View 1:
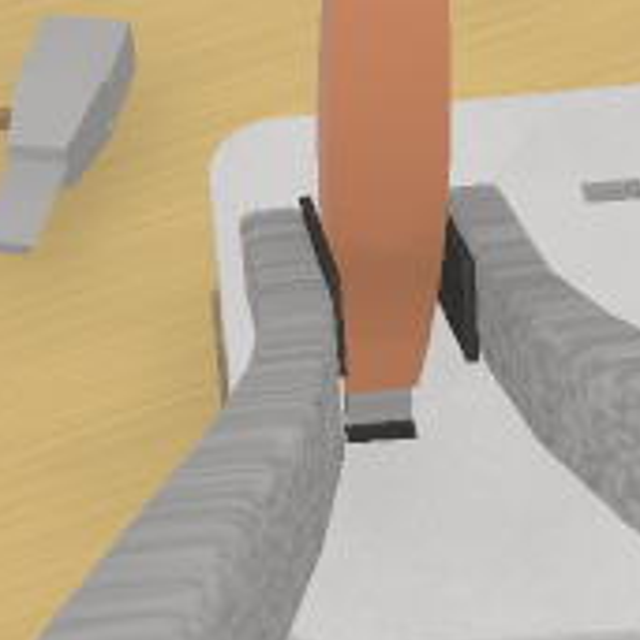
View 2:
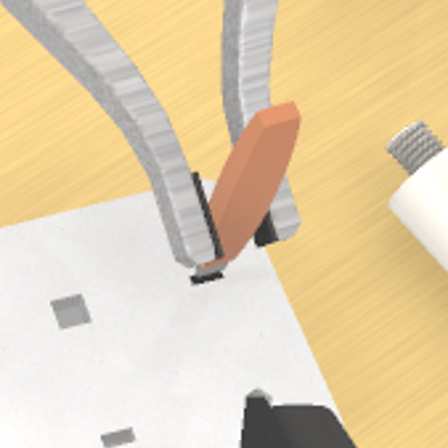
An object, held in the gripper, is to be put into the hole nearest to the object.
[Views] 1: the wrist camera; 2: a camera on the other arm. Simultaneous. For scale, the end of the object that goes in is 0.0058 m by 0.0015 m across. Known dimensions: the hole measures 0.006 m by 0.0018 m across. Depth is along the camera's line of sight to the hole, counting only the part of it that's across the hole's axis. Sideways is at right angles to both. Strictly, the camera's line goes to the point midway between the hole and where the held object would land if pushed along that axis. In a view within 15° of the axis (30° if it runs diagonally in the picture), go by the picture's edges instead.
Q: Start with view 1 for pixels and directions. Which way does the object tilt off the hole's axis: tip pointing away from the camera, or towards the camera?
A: towards
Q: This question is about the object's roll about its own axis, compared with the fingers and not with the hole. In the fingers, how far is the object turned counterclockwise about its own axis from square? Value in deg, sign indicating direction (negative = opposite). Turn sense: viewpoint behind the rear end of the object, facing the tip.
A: 0
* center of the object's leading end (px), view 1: [377, 416]
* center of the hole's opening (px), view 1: [380, 431]
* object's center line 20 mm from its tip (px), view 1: [380, 264]
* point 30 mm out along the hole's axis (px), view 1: [385, 211]
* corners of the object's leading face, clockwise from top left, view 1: [344, 413], [407, 406], [411, 418], [347, 425]
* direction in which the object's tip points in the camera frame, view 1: [0.11, 0.74, 0.67]
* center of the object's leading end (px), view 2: [210, 270]
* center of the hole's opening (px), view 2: [206, 277]
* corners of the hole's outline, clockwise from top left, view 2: [190, 276], [219, 269], [222, 277], [193, 284]
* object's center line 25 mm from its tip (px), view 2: [237, 209]
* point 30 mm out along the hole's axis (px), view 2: [236, 195]
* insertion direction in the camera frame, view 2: [0.03, 0.45, 0.89]
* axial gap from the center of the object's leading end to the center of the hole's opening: 2.5 mm
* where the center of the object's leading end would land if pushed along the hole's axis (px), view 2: [207, 276]
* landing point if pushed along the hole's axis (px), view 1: [377, 432]
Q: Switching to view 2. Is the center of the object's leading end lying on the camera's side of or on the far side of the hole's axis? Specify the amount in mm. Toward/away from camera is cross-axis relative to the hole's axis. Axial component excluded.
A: 0.2 mm to the far side
